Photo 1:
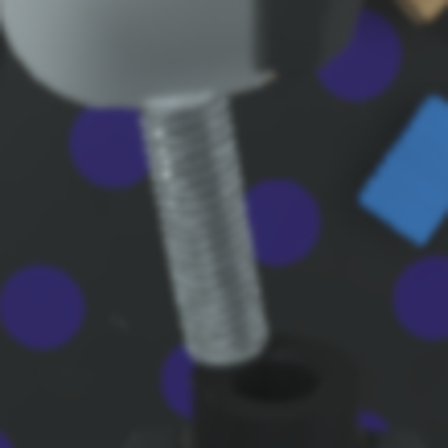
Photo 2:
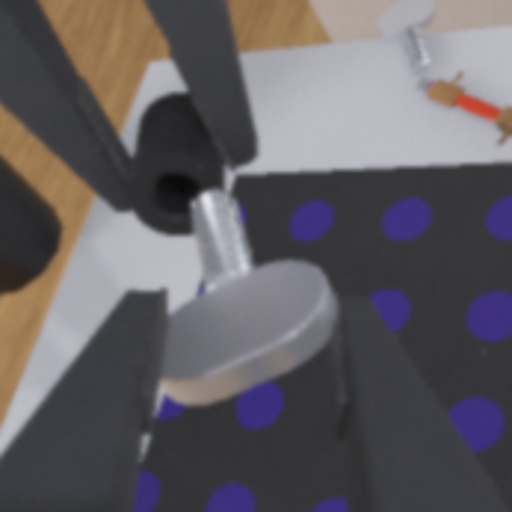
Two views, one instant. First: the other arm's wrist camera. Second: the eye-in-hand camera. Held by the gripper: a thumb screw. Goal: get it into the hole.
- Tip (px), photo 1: [227, 344]
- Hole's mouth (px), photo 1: [275, 375]
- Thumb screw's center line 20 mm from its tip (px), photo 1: [199, 195]
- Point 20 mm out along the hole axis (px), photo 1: [275, 220]
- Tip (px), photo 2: [214, 210]
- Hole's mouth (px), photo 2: [176, 196]
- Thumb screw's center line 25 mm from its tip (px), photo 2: [228, 272]
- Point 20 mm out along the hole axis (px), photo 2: [172, 251]
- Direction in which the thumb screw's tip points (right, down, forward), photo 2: [-0.12, -0.54, 0.83]
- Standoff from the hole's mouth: 0.8 mm
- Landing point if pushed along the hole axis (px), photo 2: [214, 208]
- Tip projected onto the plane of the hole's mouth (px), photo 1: [227, 350]
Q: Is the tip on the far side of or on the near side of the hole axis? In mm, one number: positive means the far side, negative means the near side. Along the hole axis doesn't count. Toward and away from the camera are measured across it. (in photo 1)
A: 6.0
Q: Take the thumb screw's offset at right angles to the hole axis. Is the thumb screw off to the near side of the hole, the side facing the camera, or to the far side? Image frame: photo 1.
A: far
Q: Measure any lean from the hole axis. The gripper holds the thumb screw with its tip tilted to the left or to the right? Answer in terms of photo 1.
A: The tip is tilted to the right.
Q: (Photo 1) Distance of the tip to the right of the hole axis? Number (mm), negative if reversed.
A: -5.8
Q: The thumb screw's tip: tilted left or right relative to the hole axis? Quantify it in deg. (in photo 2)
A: 7° left
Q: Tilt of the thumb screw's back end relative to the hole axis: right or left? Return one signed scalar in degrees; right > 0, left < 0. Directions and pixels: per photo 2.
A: 7
